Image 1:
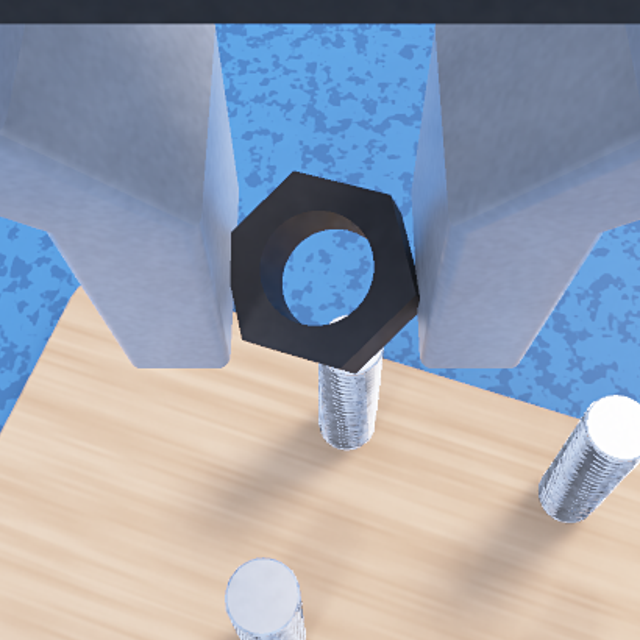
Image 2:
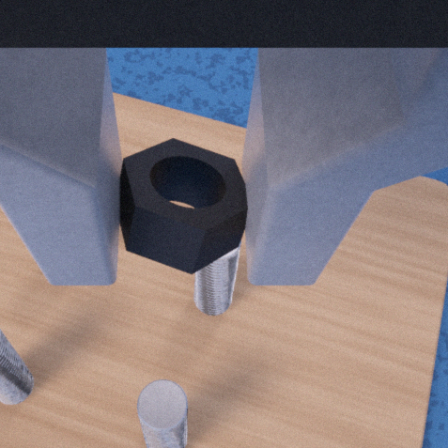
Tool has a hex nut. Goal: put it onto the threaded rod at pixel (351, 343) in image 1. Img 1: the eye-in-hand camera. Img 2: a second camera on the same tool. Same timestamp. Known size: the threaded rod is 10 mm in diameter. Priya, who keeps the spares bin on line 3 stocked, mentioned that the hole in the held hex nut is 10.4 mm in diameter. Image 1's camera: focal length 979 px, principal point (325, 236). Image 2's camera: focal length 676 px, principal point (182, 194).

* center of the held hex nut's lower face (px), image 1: (334, 281)
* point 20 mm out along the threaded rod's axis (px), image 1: (354, 280)
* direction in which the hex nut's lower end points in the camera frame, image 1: [0.20, 0.19, 0.96]
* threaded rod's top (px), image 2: (162, 404)
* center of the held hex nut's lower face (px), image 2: (175, 226)
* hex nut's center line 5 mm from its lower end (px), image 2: (183, 200)
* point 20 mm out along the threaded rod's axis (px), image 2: (159, 376)
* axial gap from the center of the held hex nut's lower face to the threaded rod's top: 4.7 cm
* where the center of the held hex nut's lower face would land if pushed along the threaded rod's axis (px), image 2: (177, 332)
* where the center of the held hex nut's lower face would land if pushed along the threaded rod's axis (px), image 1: (331, 436)

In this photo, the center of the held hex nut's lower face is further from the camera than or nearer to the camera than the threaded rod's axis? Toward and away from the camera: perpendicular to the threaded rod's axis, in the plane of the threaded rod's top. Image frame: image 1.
nearer

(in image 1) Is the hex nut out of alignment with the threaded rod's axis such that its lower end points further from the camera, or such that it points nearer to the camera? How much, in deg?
further, 19°

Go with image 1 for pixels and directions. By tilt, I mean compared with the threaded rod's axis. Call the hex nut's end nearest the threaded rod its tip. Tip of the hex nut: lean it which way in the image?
Left

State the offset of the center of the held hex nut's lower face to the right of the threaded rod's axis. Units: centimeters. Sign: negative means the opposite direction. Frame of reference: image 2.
+0.4

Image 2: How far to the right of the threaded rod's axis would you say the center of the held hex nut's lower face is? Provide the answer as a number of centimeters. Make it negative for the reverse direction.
+0.4
